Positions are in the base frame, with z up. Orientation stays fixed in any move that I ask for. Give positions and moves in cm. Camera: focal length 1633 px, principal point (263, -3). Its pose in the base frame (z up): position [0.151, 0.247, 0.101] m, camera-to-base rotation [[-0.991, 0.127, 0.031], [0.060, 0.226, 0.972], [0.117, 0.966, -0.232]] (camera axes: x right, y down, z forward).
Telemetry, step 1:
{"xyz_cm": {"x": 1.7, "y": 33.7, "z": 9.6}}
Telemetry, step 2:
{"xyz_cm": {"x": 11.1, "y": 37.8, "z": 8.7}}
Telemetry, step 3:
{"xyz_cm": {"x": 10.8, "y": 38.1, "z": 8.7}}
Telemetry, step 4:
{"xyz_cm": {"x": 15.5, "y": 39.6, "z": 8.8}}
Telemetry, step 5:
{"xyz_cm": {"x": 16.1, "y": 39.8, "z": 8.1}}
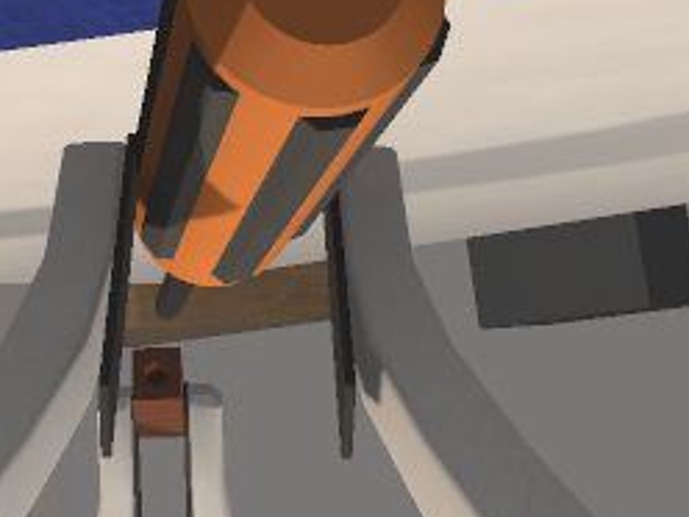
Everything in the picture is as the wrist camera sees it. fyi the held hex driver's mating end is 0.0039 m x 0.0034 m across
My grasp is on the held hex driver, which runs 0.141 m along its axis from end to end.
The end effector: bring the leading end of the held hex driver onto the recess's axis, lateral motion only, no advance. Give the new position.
{"x": 16.4, "y": 39.9, "z": 7.7}
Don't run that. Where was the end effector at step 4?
{"x": 15.5, "y": 39.6, "z": 8.8}
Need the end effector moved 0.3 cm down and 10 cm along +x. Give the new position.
{"x": 26.1, "y": 39.8, "z": 7.8}
